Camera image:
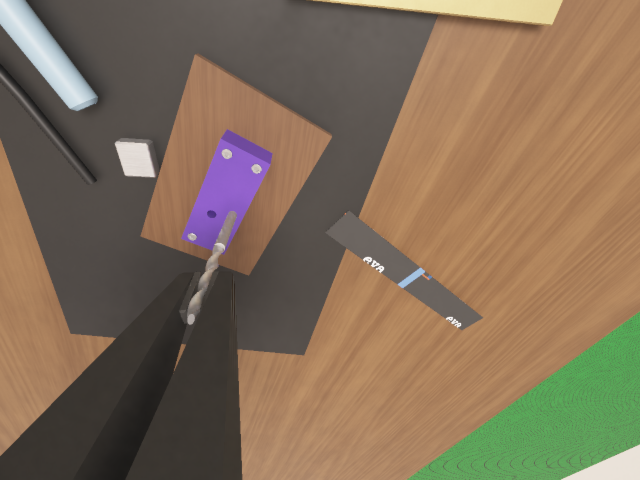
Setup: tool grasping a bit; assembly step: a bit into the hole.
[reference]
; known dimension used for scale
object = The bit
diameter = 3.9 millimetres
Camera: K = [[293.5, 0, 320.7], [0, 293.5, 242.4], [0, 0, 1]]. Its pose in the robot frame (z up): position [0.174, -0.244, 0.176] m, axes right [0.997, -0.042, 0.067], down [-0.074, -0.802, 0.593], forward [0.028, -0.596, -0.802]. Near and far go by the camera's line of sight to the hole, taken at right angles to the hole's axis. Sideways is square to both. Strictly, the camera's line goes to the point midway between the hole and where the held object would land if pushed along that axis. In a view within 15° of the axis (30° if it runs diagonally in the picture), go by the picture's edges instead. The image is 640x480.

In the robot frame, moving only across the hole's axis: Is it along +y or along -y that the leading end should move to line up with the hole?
-y
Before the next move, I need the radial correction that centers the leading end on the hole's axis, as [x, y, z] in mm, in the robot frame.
[-24.1, -21.8, 0.0]
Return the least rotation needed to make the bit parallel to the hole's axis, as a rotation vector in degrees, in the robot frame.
[6, -2, 0]
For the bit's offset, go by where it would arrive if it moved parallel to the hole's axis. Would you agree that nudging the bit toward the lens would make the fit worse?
Yes
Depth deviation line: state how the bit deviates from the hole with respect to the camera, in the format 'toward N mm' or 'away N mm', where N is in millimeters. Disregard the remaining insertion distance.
toward 31.1 mm
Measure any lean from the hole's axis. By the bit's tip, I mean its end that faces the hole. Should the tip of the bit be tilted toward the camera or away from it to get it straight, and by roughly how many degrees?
Toward the camera, 6°
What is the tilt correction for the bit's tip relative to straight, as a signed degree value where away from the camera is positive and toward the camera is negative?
-6°
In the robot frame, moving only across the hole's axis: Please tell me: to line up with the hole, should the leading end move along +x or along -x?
-x
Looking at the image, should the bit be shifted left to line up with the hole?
Yes
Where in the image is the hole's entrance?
x=211, y=214
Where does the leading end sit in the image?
x=232, y=214
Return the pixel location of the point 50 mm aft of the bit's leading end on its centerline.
x=204, y=286
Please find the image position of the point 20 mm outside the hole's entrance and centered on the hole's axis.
x=202, y=233
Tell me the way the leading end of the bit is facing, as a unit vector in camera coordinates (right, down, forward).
[-0.09, -0.50, 0.86]
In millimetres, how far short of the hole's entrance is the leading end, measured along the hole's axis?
39.9 mm
